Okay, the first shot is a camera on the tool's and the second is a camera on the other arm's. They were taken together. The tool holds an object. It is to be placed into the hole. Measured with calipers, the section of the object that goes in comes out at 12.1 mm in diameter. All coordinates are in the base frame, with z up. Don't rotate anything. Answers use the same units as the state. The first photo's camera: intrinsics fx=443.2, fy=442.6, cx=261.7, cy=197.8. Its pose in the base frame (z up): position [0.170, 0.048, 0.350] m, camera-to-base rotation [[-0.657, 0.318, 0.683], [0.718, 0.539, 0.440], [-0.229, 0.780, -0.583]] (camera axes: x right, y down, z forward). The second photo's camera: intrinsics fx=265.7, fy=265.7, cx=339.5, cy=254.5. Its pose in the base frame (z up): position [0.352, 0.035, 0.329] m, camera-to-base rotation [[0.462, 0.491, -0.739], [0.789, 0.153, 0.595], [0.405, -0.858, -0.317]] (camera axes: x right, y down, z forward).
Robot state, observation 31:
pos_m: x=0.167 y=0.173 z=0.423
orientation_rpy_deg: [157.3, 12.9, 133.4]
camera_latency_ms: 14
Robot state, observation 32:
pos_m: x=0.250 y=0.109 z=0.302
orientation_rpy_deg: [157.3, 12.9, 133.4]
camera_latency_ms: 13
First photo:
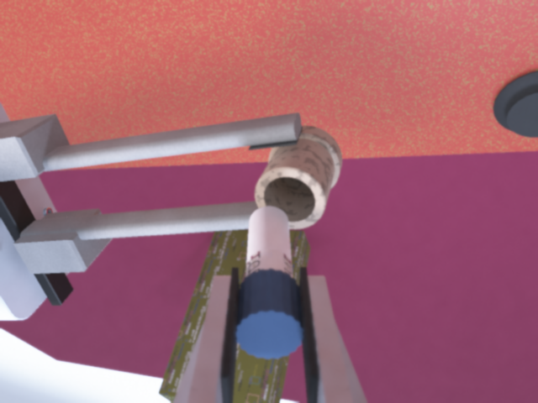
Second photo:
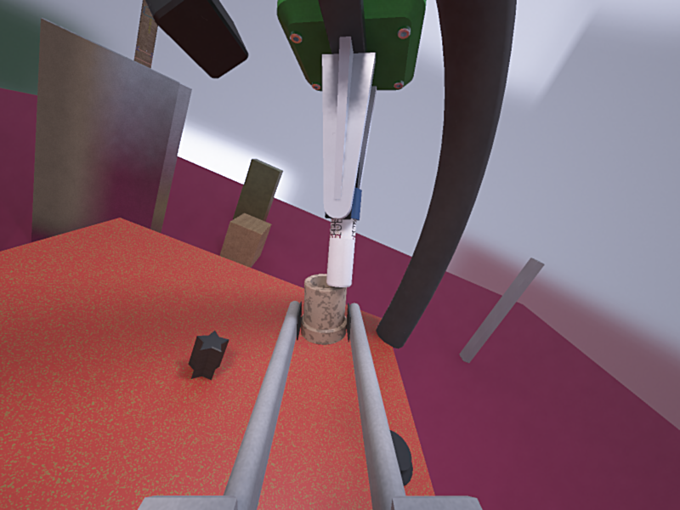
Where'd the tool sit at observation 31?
x=0.167 y=0.173 z=0.423

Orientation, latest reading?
[157.3, 12.9, 133.4]

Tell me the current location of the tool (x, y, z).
x=0.250 y=0.109 z=0.302

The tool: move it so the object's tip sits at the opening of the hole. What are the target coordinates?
x=0.241 y=0.108 z=0.298
